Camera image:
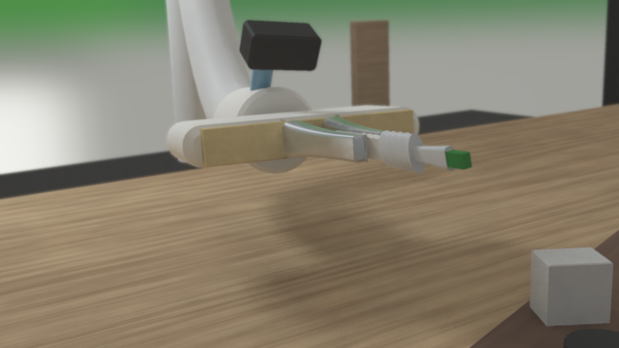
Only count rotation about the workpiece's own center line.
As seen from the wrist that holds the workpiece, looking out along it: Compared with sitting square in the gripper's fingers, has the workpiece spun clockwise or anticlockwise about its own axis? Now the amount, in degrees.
8° clockwise
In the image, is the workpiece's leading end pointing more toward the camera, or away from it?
toward
